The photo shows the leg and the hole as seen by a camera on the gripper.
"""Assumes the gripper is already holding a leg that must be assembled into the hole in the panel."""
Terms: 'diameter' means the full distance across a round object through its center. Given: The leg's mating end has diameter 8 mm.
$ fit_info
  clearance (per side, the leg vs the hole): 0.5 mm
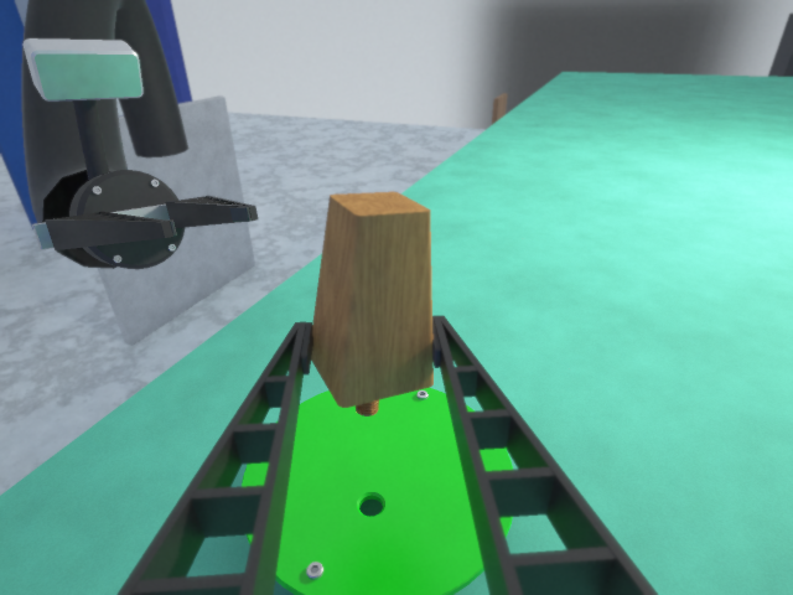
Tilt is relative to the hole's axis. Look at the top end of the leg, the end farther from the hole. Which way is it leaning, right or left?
Right
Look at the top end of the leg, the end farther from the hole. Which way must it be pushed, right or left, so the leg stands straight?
Left
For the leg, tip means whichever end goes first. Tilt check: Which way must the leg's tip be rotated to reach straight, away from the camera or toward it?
The tip must be rotated 4° away from the camera.
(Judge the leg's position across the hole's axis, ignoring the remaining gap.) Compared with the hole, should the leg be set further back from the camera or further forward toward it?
Further forward
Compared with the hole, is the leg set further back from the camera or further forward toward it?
Further back
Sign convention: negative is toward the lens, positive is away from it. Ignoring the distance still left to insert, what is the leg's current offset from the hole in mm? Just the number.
5.5
